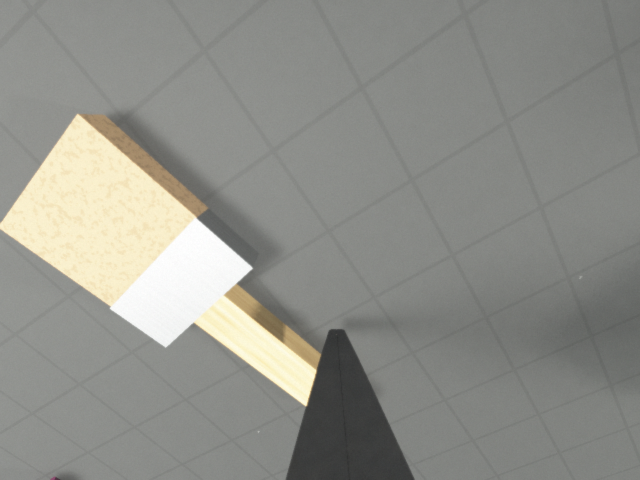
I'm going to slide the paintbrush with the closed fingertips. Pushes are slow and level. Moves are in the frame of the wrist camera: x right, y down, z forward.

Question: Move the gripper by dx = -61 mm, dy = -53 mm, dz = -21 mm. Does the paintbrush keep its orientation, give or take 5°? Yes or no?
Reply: No
